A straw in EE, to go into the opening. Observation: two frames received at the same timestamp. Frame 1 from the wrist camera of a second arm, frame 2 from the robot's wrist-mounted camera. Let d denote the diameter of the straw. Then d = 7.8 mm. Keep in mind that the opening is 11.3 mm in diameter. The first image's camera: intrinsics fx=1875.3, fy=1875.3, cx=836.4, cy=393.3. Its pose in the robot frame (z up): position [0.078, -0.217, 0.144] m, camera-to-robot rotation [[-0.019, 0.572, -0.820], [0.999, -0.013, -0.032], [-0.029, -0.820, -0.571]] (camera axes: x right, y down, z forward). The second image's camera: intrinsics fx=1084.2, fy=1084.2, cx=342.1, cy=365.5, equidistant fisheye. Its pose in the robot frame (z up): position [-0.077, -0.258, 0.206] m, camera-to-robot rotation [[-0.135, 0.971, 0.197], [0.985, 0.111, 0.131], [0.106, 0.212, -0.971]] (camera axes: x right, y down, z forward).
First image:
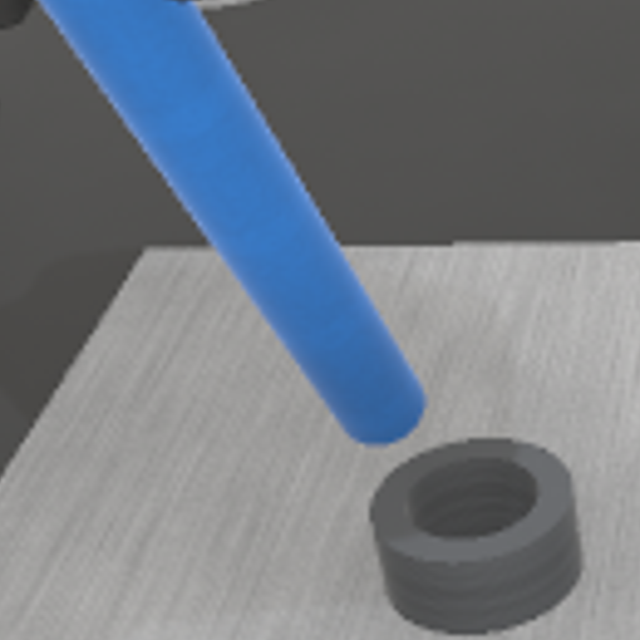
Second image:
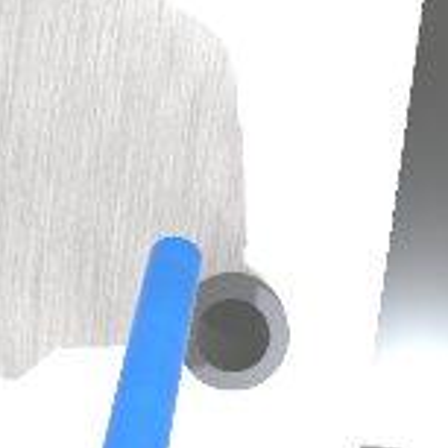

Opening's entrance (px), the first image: (472, 497)
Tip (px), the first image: (382, 406)
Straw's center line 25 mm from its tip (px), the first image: (289, 263)
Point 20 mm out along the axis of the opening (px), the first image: (436, 296)
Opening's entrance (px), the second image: (232, 335)
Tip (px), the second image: (175, 258)
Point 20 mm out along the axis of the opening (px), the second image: (233, 363)
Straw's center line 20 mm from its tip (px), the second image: (156, 346)
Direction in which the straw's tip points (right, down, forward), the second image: [0.01, -0.65, 0.76]
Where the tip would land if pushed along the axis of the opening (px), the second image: (176, 257)
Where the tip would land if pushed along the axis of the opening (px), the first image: (385, 424)
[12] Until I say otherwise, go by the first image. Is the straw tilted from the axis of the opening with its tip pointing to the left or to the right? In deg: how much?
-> 10 degrees right
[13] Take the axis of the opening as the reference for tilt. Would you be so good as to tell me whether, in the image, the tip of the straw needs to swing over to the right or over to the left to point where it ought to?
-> It needs to swing 10° over to the left.
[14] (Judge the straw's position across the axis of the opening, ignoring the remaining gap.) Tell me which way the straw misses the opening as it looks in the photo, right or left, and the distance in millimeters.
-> Left, 6.0 millimeters
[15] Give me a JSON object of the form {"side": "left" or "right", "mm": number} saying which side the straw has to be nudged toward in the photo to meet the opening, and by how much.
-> {"side": "right", "mm": 6.0}
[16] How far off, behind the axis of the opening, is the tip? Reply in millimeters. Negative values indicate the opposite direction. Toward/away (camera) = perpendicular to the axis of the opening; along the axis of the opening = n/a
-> 13.2
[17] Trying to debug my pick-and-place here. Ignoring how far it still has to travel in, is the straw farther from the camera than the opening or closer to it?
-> Farther
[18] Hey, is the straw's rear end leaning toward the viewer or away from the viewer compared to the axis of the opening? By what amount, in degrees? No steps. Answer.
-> 27 degrees toward
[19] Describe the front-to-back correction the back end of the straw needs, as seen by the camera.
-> Leaning away from the camera
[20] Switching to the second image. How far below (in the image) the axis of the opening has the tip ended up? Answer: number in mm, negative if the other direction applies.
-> -12.0
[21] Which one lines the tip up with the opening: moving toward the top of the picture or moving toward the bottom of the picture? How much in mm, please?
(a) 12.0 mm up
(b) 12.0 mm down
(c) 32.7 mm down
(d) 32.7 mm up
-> b
